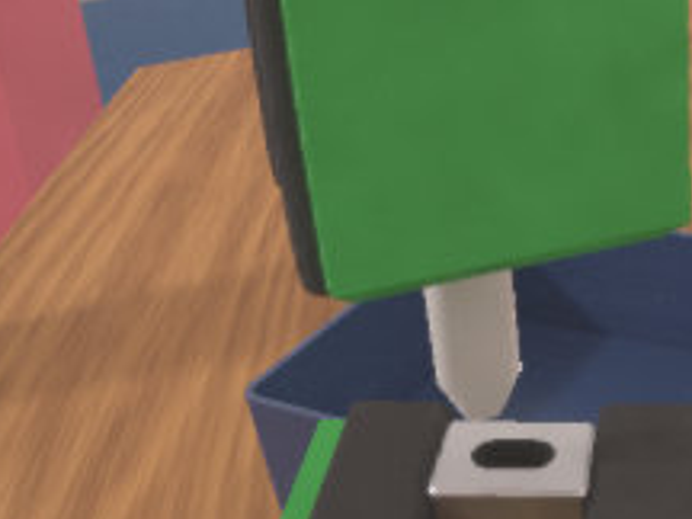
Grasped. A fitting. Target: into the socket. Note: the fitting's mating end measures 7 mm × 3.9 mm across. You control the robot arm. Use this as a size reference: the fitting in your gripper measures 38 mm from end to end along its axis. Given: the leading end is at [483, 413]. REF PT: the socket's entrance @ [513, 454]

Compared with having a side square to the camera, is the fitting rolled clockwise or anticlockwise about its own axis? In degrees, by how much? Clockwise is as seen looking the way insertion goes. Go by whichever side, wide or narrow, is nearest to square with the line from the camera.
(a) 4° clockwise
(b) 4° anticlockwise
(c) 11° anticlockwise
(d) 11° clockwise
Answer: c

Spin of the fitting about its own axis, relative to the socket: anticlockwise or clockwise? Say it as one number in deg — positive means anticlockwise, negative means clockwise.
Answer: 25

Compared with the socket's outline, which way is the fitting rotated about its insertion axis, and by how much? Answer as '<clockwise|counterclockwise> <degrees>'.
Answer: counterclockwise 25

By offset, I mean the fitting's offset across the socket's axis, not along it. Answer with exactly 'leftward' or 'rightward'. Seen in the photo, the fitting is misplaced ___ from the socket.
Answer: leftward

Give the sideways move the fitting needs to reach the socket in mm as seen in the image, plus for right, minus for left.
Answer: +2.1 mm

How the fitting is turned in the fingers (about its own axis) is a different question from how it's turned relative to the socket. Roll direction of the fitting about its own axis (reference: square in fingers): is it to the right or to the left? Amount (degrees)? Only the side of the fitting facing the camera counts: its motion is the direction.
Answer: 0°

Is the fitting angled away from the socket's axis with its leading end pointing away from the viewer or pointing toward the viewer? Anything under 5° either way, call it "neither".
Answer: neither

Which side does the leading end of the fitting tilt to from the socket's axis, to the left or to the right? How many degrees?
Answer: 0°
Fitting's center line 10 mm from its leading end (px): [471, 310]
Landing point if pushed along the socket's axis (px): [488, 453]
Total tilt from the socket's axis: 0°
